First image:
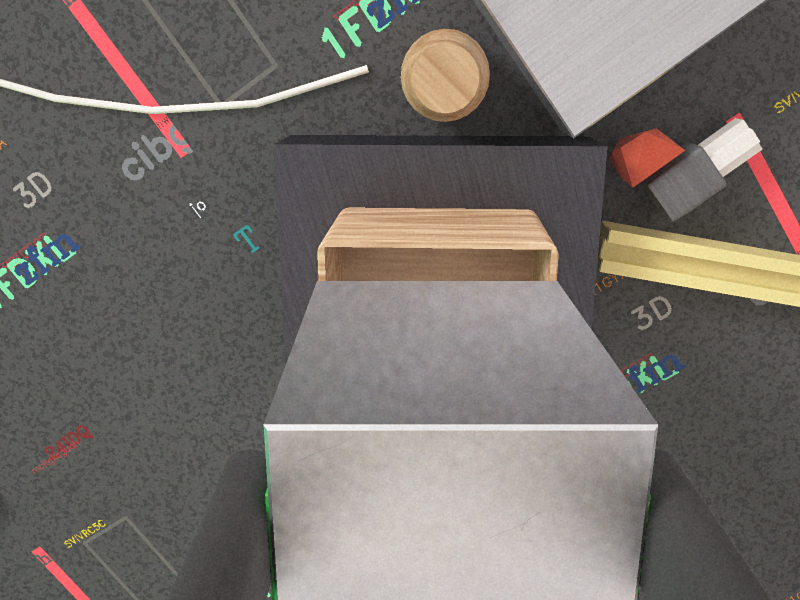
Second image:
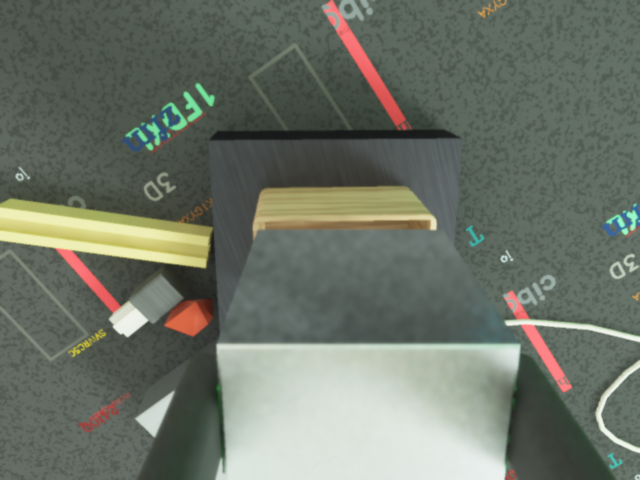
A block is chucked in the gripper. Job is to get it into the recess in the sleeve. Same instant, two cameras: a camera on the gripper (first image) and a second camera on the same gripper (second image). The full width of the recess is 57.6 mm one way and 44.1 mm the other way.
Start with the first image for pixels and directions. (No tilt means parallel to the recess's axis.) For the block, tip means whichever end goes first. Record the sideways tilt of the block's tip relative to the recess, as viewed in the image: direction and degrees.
Left, 3°

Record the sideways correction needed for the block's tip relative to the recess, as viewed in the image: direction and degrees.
Right, 3°

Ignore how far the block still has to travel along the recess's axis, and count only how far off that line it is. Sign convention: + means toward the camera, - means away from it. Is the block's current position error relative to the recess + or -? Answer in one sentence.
The error is -.

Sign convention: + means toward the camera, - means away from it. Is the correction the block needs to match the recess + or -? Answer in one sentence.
The correction is +.

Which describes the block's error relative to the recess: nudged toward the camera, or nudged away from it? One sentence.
It's nudged away from the camera.
